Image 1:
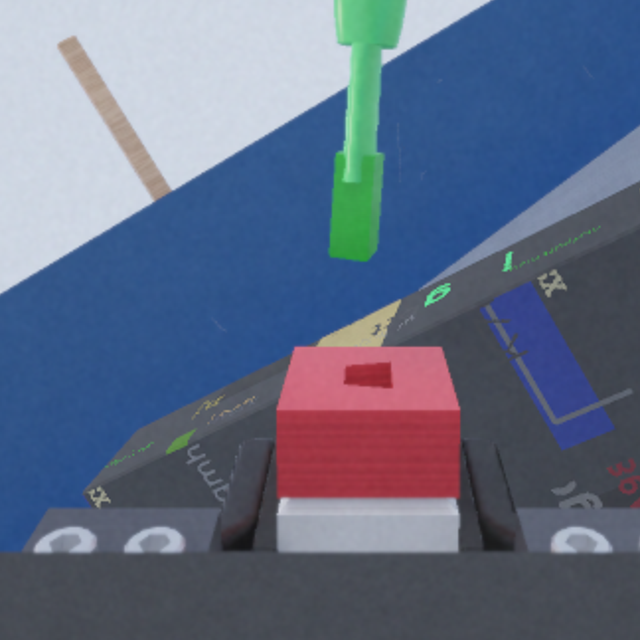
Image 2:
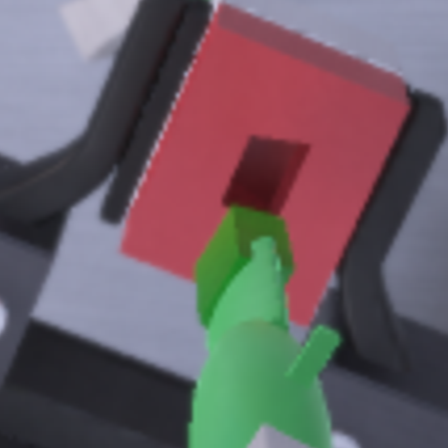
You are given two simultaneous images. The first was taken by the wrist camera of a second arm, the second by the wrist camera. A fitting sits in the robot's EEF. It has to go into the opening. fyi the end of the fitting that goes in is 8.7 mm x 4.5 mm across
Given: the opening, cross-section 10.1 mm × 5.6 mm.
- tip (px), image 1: (353, 254)
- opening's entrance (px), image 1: (368, 374)
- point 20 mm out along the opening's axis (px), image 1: (368, 207)
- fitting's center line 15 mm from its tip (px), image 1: (362, 123)
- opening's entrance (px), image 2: (263, 180)
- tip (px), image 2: (236, 246)
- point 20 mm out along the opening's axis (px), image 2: (261, 261)
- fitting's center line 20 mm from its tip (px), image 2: (248, 347)
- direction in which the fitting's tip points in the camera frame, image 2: [-0.09, -0.25, 0.96]
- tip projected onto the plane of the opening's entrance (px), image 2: (239, 187)
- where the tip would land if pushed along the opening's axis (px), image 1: (353, 378)
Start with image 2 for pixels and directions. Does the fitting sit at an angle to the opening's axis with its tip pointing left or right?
left
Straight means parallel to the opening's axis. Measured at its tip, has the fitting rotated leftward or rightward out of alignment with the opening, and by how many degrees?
Leftward, 4.0°
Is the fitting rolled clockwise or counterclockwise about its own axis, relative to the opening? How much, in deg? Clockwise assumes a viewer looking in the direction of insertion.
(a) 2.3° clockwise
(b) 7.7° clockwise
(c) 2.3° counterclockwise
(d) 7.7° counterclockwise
b
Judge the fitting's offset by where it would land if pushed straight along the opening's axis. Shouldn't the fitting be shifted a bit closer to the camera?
Yes
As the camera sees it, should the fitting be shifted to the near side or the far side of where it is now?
the near side
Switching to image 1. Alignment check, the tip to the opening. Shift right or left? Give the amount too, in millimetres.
2 mm right
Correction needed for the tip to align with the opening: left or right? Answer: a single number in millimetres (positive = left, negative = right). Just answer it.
-2
